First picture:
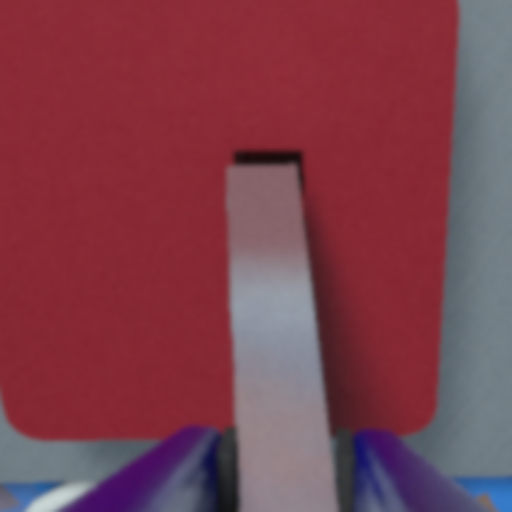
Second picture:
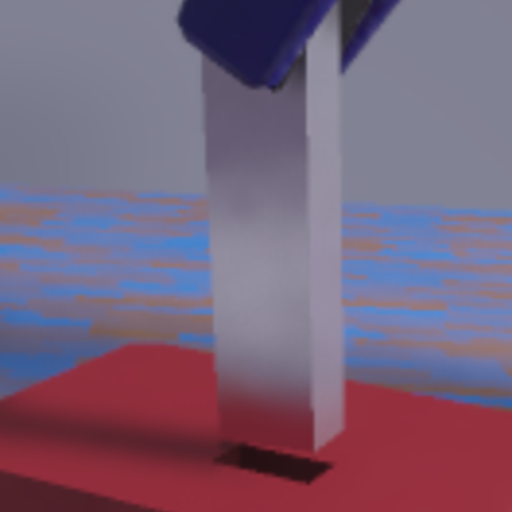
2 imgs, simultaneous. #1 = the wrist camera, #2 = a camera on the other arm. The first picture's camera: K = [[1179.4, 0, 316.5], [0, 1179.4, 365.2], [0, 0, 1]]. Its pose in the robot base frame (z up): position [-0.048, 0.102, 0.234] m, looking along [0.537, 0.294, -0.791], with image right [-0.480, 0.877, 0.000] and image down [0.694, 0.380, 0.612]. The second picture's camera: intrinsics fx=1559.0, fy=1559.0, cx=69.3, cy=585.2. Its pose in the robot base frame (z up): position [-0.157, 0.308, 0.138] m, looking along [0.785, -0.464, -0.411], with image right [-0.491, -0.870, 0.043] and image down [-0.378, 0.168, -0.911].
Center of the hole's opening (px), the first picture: (270, 196)
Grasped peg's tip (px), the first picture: (261, 208)
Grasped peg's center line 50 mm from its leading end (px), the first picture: (277, 409)
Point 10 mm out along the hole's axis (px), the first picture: (268, 224)
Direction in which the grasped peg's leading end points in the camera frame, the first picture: [-0.08, -0.69, 0.72]
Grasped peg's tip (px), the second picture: (281, 434)
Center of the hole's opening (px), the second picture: (273, 463)
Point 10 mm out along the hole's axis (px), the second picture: (279, 409)
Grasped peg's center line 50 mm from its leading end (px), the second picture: (272, 144)
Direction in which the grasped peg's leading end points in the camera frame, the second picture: [0.09, 0.90, 0.42]
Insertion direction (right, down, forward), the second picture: [-0.04, 0.91, 0.41]
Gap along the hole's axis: 5 mm
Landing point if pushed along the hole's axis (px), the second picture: (278, 461)
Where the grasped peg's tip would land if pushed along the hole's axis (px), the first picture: (262, 194)

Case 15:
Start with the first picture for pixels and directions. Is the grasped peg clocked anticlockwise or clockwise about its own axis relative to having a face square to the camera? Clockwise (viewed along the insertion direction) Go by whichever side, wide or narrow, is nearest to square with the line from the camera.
Clockwise

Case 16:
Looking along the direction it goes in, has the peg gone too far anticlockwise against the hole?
No

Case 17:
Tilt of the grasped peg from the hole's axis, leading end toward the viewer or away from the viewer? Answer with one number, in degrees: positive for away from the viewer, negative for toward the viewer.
-5.5

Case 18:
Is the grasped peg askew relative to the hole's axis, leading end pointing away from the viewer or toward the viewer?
Toward

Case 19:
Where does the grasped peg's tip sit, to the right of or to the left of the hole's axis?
Left

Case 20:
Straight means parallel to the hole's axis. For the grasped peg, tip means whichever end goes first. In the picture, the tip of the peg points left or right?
left

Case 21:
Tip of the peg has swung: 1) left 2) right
1
